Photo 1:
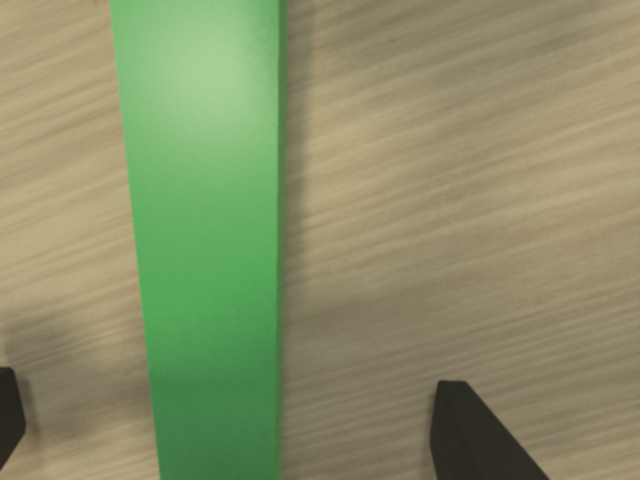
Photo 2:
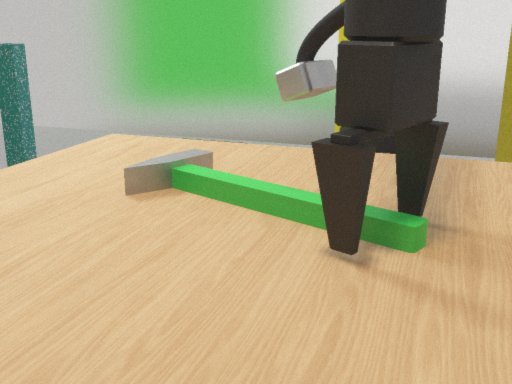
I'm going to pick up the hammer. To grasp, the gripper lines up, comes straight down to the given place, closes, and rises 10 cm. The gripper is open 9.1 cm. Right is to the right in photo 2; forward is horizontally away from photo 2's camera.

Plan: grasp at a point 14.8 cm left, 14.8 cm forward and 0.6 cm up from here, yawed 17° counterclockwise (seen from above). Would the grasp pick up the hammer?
Yes.
